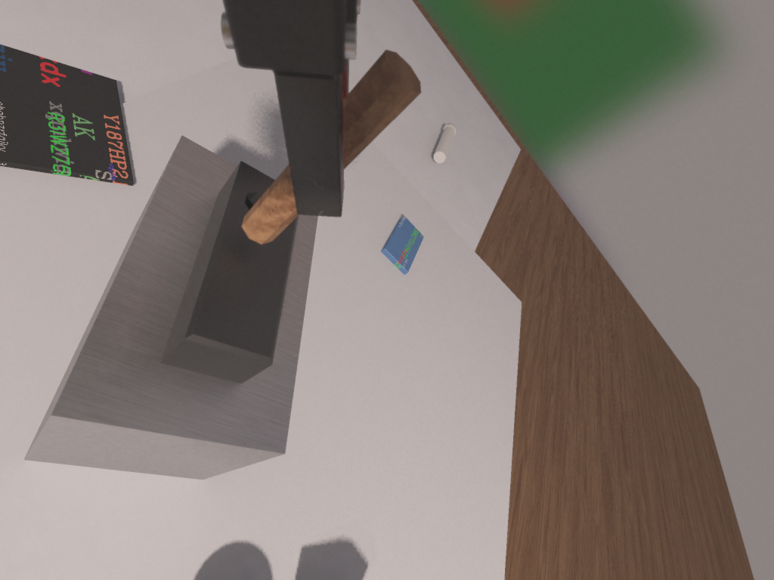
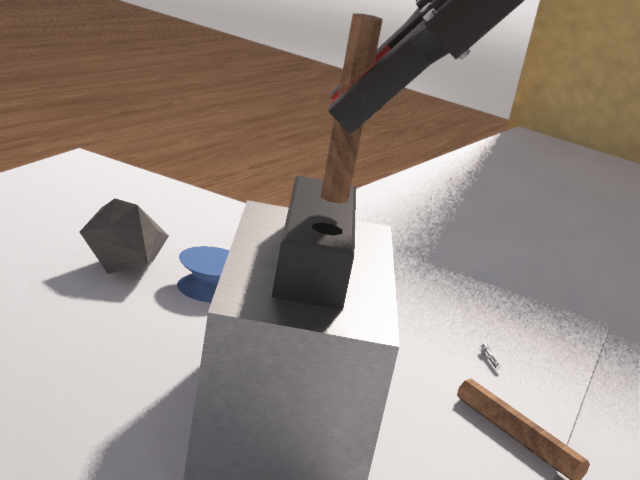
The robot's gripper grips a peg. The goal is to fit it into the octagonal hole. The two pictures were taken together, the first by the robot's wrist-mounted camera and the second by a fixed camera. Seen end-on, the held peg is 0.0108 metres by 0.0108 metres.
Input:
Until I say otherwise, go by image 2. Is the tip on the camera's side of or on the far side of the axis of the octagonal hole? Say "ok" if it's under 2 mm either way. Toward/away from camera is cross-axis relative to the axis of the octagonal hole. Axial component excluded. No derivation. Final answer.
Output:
far side
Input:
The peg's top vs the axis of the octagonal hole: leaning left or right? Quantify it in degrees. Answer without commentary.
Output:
left, 1°
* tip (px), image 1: (258, 229)
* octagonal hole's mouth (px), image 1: (260, 205)
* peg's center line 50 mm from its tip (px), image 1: (351, 128)
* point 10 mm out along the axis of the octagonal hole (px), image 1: (273, 189)
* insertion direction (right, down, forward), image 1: [-0.66, 0.41, 0.63]
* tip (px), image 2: (334, 197)
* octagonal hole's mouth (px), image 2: (327, 228)
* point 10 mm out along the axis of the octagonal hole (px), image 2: (332, 203)
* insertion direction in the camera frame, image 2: [-0.17, 0.91, 0.37]
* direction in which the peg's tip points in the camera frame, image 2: [-0.16, 0.91, 0.38]
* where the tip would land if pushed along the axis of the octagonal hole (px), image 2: (331, 213)
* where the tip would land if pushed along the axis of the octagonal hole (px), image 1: (249, 239)
